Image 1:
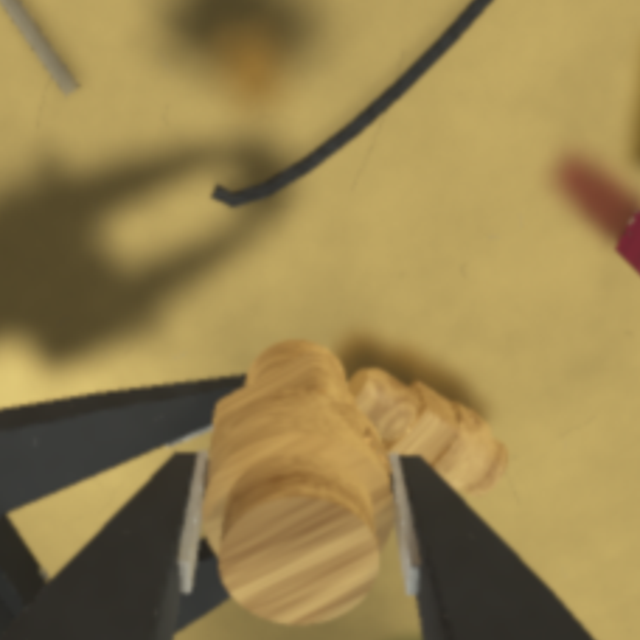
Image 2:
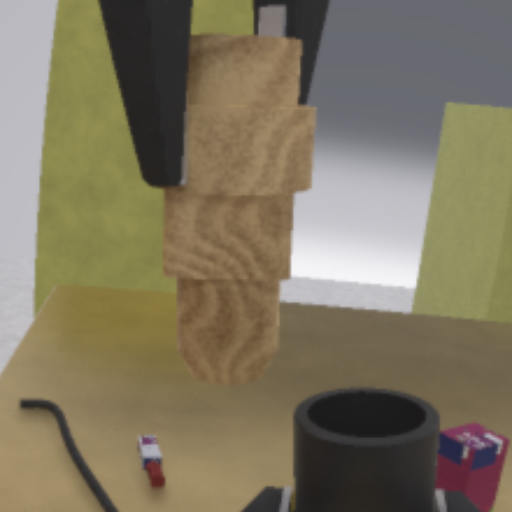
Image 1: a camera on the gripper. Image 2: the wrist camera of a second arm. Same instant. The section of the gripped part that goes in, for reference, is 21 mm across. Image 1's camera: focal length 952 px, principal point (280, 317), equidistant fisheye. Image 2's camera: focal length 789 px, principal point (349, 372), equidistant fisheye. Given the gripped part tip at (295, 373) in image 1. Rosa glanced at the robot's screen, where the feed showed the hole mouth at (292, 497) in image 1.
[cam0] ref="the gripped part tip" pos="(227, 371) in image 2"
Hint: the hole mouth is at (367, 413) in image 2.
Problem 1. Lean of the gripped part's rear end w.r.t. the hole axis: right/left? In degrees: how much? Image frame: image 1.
0°
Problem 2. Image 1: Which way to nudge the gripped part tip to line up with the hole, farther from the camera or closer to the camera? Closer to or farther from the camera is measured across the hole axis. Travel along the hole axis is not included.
farther
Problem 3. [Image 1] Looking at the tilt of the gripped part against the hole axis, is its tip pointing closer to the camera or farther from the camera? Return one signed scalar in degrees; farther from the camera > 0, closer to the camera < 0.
-2
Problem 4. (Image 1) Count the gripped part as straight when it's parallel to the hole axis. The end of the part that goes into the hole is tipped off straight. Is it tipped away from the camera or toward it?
toward
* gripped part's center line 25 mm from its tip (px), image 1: (296, 429)
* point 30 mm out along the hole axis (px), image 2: (371, 259)
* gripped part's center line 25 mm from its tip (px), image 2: (229, 254)
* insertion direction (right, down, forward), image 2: [-0.02, 0.94, 0.34]
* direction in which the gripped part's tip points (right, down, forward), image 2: [-0.06, 0.93, 0.35]
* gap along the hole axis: 3 mm
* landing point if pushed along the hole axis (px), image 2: (227, 383)
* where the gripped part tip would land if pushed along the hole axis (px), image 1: (295, 369)
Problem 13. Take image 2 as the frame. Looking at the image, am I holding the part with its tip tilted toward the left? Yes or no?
Yes
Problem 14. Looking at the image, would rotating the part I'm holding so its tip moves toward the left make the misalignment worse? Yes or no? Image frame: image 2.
Yes
